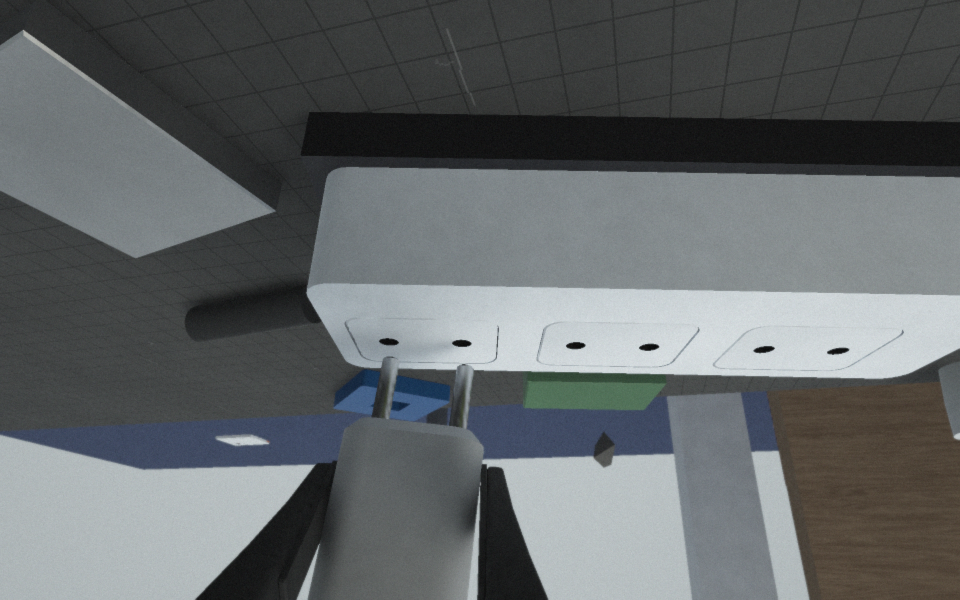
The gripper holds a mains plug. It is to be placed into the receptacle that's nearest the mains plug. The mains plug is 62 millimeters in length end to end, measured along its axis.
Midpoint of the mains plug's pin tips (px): (428, 362)
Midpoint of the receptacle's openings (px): (425, 342)
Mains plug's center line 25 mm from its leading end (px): (412, 462)
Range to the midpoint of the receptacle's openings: 15.3 cm
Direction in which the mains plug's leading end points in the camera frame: [0.11, -0.89, 0.44]
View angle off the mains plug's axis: 71°
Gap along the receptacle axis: 0.6 cm
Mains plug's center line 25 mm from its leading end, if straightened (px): (421, 463)
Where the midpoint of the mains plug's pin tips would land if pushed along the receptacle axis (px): (429, 341)
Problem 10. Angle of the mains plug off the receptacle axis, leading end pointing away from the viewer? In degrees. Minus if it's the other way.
-1
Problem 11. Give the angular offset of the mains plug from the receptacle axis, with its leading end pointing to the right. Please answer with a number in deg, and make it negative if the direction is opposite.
+5
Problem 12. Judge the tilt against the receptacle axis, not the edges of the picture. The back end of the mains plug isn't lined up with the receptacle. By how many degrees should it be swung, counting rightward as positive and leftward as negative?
+5°
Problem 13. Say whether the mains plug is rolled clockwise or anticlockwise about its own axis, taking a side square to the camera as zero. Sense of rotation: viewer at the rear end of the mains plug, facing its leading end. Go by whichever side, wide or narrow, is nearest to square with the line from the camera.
Anticlockwise
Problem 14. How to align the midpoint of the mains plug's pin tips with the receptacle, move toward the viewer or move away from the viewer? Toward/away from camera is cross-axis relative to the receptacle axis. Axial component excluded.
Away
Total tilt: 5°
